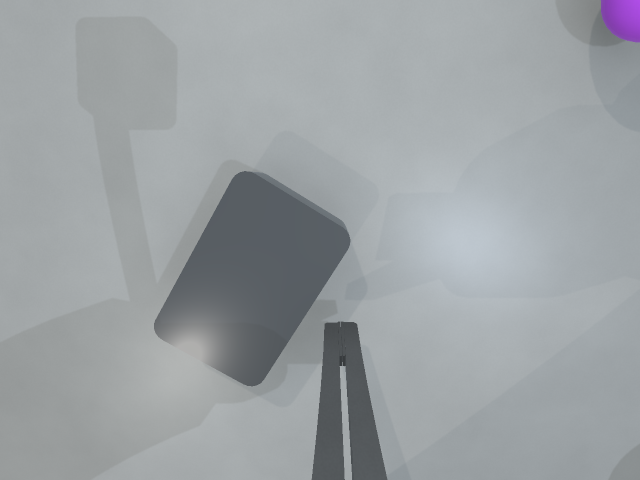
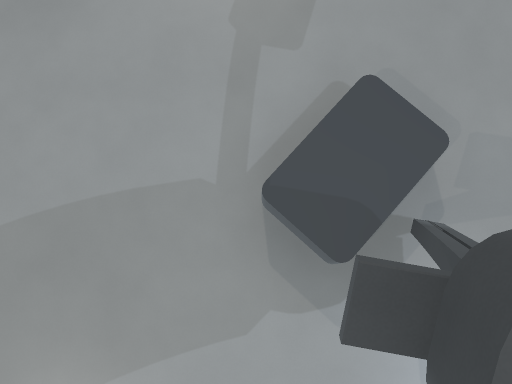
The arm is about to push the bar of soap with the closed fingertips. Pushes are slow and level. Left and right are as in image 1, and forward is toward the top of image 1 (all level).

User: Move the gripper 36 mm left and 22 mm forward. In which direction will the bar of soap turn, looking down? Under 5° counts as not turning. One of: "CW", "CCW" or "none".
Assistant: none

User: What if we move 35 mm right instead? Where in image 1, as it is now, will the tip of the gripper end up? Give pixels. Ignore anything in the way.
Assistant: (409, 327)

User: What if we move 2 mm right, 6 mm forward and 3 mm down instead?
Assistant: (344, 314)

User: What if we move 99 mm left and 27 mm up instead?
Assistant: (110, 353)
